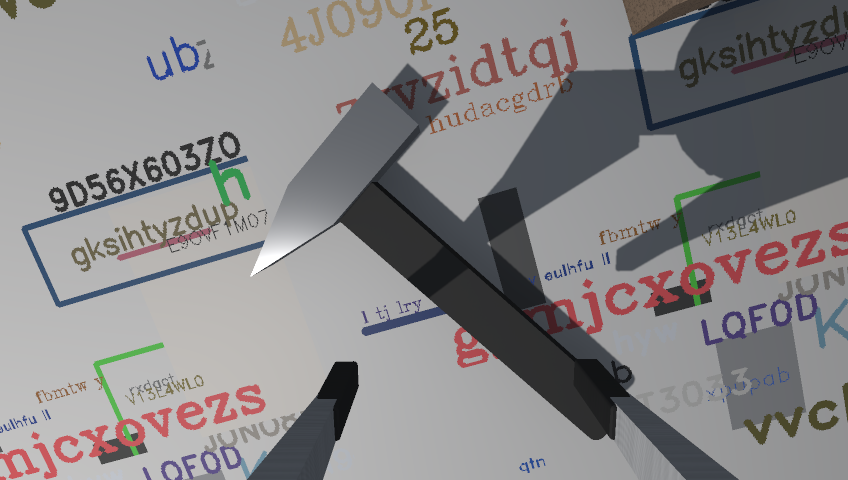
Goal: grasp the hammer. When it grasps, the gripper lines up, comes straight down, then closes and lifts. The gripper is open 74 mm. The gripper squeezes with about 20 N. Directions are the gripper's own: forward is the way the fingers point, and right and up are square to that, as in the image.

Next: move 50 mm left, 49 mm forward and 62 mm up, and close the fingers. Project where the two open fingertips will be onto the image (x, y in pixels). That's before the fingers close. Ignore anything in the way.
(262, 192) and (426, 188)

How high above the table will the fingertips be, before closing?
12 mm

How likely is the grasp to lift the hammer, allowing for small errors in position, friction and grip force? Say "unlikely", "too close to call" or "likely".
likely

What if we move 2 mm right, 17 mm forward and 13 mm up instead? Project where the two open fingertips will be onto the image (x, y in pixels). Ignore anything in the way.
(371, 320) and (565, 318)

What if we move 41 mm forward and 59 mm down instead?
(380, 446) and (537, 446)
